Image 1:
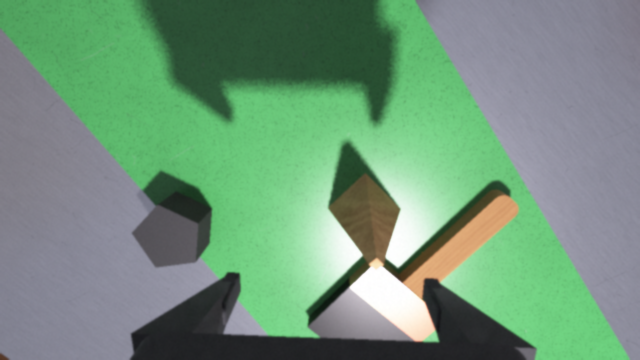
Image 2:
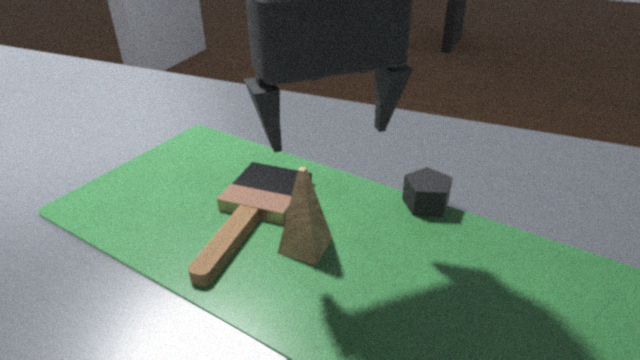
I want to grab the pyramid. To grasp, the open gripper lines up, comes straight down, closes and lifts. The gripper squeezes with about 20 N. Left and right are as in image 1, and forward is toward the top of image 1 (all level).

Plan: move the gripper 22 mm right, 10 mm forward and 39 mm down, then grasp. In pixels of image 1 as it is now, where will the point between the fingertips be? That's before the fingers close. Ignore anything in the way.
(375, 226)

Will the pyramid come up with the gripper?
No
